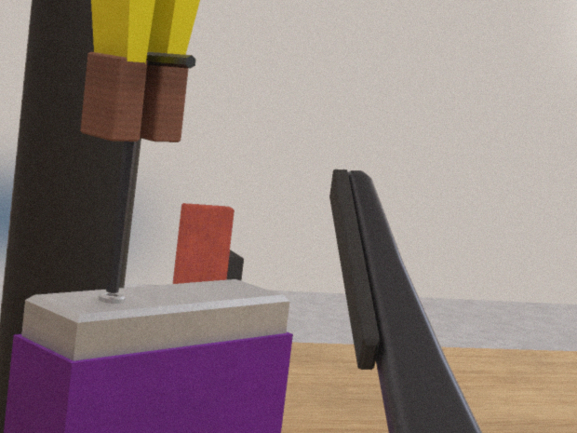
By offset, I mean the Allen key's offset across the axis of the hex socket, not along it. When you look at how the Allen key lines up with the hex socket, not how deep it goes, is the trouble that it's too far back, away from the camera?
No
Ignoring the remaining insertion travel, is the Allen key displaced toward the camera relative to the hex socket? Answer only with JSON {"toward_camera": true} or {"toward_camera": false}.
{"toward_camera": true}
